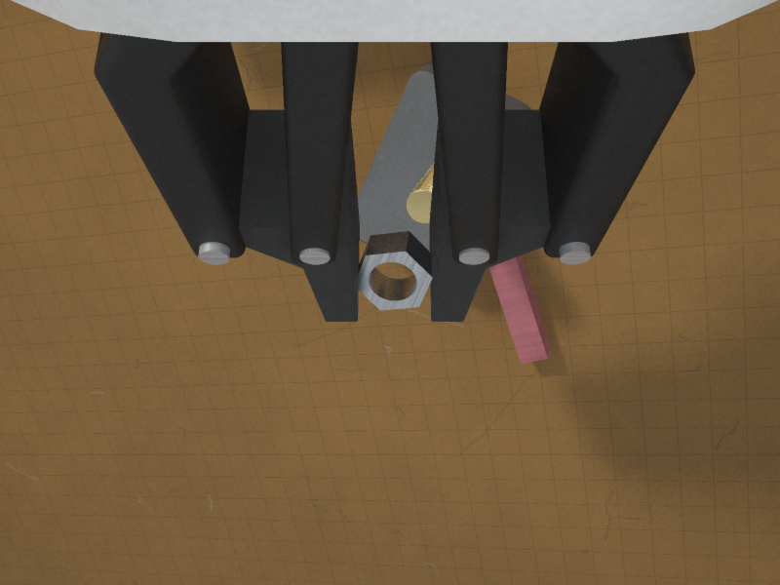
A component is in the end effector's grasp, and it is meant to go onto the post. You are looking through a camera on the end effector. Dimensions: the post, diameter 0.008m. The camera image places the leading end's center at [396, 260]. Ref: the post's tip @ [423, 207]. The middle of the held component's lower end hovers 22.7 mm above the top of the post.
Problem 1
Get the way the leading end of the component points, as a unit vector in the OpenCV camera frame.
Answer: [0.11, -0.62, 0.78]

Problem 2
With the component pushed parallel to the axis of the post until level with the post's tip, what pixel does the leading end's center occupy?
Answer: [423, 219]

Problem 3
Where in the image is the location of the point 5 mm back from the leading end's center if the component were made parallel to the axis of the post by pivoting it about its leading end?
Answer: [389, 270]

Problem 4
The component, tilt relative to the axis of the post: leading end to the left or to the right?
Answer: left

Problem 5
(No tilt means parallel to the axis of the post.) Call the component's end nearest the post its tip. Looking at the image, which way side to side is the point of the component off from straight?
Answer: Left

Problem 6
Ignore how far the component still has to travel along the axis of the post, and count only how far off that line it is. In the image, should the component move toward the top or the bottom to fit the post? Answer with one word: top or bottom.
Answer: top

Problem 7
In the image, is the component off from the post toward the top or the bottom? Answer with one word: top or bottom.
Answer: bottom

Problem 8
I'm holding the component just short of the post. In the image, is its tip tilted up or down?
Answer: Up

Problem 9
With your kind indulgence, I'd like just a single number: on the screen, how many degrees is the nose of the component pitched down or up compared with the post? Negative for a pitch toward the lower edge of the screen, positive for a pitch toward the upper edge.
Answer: +13°

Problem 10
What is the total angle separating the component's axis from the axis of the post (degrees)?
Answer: 15 deg
